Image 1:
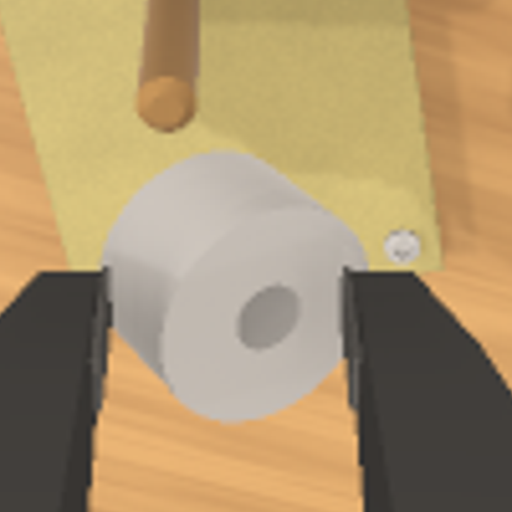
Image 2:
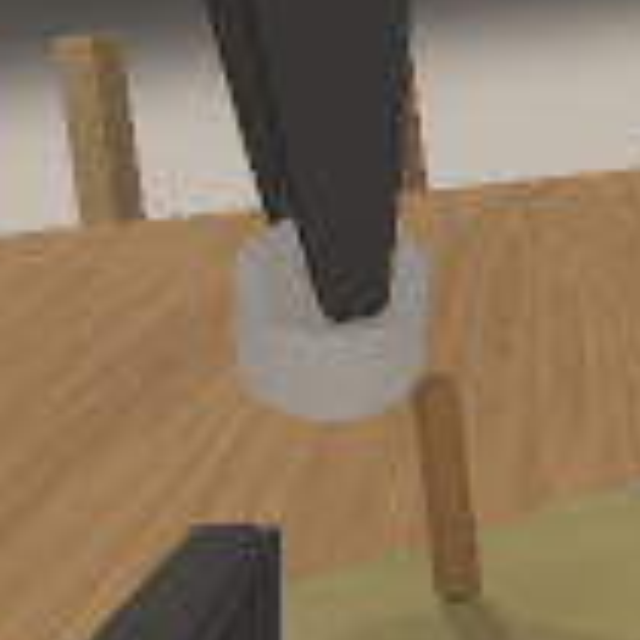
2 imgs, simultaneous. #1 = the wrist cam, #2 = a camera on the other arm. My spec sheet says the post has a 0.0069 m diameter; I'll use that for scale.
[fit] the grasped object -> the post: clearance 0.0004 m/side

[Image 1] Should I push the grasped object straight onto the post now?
Not yet. Tilt the grasped object's back end 29 degrees to the left and 3 degrees away from the viewer, pivoting on its leading end. Move the grasped object 4 mm to the left and 15 mm toward the viewer. Then guide it straight on.

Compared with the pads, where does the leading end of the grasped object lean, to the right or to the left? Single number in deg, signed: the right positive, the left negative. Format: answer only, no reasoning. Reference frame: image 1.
-29

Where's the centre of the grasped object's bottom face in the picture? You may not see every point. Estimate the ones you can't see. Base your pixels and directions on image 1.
(200, 254)

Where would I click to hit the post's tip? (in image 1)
(166, 110)

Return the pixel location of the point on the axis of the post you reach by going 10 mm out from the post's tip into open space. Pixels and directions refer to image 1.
(162, 153)

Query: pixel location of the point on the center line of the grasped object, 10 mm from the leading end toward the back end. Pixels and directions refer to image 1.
(245, 296)

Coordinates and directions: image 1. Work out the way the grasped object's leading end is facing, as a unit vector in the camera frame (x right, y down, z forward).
[-0.48, -0.47, 0.74]

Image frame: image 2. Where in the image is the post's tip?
(433, 375)

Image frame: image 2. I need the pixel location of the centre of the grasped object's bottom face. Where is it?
(331, 355)

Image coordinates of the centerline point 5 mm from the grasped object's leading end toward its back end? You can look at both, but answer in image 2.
(331, 327)

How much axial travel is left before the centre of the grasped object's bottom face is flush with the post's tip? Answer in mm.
6 mm

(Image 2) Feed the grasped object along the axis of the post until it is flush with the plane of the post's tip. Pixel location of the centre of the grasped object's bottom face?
(336, 400)

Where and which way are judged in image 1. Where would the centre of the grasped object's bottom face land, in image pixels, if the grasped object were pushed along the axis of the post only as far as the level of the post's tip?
(200, 226)

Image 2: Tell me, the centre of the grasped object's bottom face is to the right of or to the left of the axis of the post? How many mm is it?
left, 14 mm

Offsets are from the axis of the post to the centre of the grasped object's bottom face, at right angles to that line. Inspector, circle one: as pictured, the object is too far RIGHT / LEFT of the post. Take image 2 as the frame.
Left
